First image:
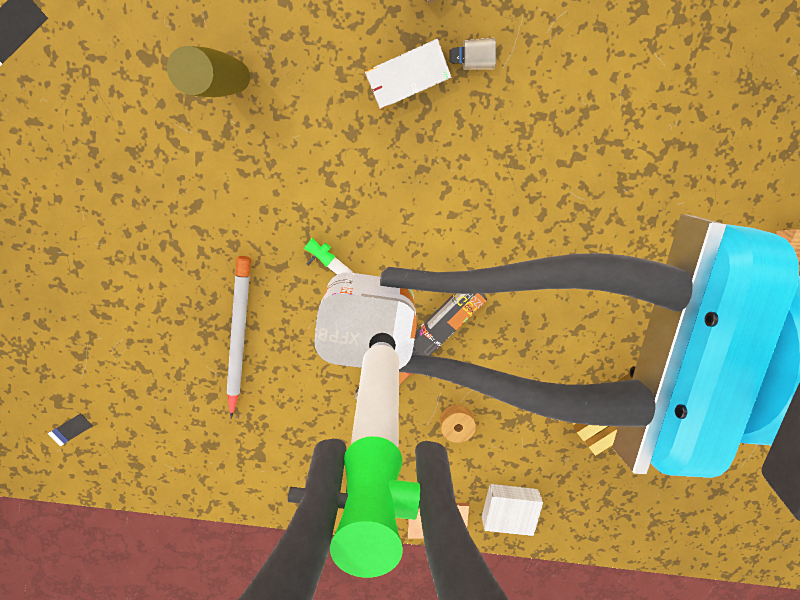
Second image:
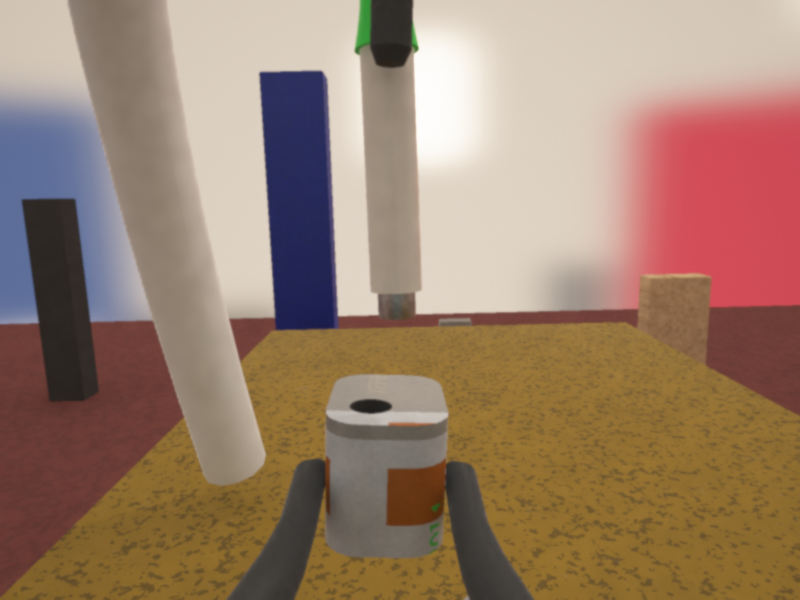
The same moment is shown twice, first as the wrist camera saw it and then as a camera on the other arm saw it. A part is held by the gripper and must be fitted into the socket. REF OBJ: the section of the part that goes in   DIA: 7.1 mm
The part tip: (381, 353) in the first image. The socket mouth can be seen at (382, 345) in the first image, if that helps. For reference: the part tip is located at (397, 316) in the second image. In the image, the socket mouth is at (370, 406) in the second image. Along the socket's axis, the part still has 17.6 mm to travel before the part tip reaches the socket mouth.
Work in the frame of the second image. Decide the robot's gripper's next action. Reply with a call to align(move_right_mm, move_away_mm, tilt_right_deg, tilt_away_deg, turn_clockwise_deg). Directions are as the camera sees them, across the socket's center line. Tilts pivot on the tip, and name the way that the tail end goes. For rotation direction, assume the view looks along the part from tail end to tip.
align(-4.6, -0.5, 4, -1, 0)
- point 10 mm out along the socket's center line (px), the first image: (381, 358)
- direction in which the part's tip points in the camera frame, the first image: [0.00, -0.35, 0.94]
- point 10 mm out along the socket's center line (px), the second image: (371, 355)
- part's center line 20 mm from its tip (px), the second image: (393, 209)
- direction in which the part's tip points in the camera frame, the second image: [0.04, 0.99, 0.15]
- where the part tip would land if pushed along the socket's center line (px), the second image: (394, 405)
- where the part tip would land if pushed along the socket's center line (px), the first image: (382, 331)

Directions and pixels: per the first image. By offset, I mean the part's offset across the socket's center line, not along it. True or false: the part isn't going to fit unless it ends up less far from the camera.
False

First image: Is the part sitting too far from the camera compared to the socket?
No
